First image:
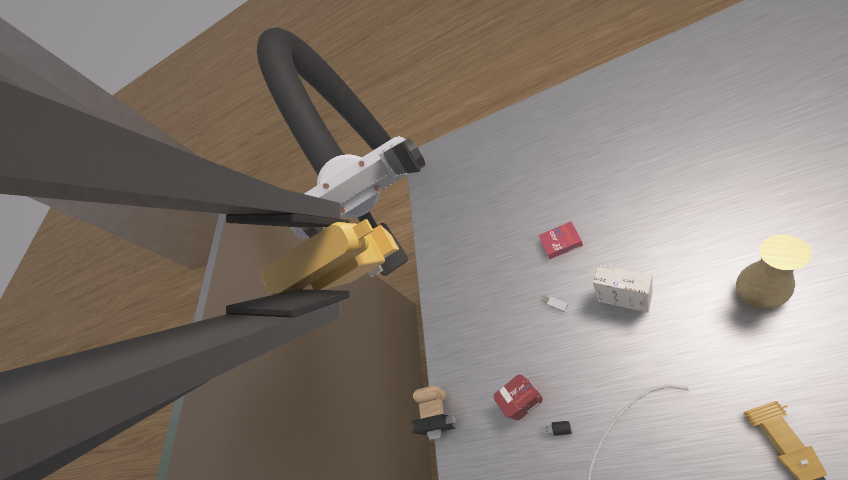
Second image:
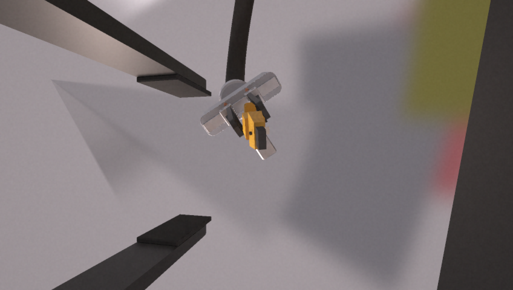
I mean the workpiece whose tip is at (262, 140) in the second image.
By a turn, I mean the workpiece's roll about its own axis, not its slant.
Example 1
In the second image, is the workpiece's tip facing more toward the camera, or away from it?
Toward

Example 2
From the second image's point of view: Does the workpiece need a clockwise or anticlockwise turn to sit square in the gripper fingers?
Anticlockwise
